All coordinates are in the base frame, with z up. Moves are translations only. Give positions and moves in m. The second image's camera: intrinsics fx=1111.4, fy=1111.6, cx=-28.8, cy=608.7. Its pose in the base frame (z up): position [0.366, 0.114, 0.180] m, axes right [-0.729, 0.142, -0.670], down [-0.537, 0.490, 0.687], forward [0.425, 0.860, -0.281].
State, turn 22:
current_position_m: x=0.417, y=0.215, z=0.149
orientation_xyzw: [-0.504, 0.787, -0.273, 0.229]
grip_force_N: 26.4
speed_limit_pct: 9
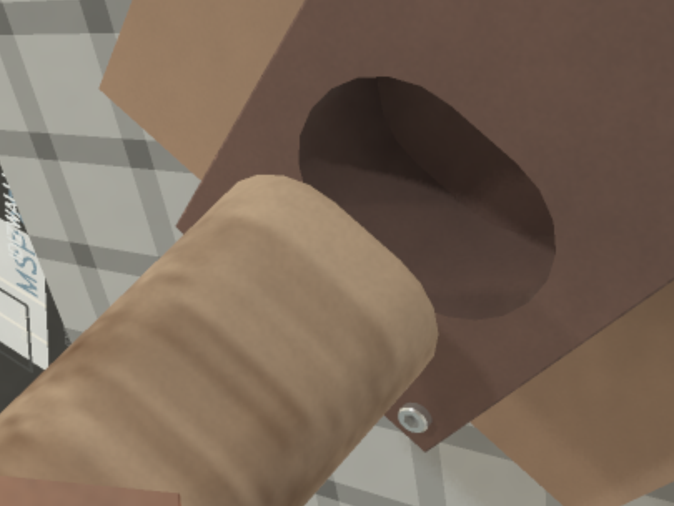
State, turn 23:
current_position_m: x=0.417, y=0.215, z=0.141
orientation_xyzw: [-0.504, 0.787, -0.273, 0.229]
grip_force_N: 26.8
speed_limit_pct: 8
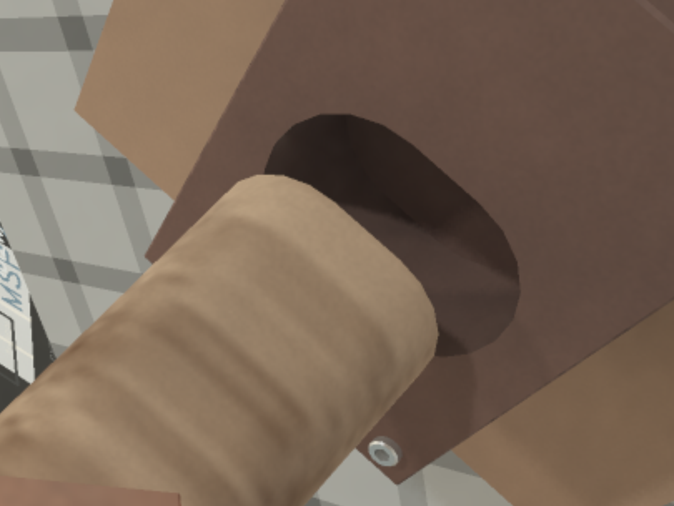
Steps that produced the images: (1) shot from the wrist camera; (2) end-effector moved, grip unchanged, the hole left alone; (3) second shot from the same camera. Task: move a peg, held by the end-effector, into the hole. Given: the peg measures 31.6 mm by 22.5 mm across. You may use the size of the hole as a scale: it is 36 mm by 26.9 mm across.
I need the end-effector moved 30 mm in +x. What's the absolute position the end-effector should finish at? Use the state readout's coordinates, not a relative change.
x=0.447, y=0.215, z=0.141
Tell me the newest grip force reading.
26.8 N
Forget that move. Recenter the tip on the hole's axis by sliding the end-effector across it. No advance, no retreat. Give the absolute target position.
x=0.415, y=0.216, z=0.141
